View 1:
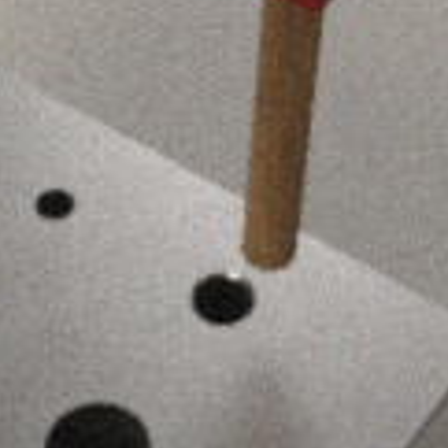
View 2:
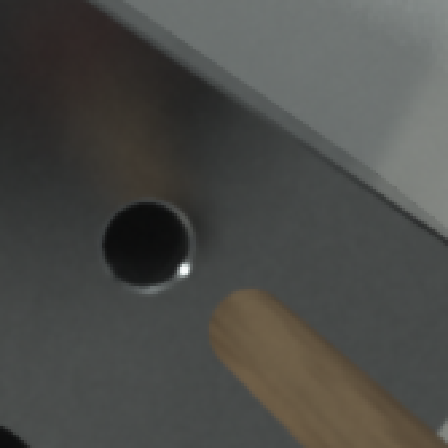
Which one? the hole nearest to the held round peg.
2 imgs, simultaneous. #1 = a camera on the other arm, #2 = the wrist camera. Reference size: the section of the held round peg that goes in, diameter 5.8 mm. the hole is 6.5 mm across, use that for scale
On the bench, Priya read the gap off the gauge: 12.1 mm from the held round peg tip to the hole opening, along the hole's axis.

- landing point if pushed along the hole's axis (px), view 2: x=209, y=277
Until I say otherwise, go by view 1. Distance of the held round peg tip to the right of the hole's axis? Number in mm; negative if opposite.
4.8
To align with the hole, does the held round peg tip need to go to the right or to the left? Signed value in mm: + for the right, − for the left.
-4.8
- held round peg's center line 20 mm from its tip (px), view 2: x=351, y=425
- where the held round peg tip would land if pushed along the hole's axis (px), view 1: x=267, y=317
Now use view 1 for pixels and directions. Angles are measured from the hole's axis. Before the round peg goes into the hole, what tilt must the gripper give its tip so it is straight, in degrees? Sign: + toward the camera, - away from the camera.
-3°
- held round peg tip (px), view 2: x=250, y=330
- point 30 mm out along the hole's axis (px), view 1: x=223, y=121
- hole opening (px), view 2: x=146, y=246
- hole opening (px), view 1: x=223, y=298
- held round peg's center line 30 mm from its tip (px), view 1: x=289, y=49
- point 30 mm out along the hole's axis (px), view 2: x=246, y=387
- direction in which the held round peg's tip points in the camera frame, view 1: [-0.08, 0.65, 0.75]
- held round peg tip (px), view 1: x=268, y=250
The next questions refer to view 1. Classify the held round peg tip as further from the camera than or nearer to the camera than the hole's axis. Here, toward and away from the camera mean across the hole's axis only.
nearer
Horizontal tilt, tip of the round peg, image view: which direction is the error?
Left
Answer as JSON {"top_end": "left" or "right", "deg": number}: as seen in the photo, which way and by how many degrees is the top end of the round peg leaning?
{"top_end": "right", "deg": 3}
